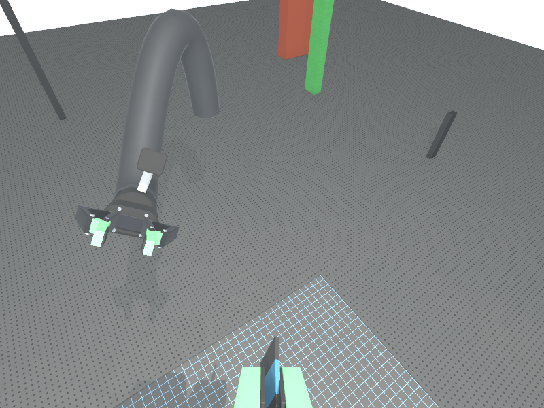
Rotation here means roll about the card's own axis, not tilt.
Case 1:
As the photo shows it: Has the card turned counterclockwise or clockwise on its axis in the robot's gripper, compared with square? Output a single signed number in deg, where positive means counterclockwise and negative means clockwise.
-16.2
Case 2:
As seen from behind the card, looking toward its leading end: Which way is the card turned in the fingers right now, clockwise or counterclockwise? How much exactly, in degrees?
Clockwise, 16.2 deg
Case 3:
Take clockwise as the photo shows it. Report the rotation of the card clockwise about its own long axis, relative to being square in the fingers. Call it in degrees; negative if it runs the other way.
16.2
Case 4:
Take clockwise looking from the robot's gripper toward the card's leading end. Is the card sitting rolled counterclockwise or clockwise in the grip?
Clockwise
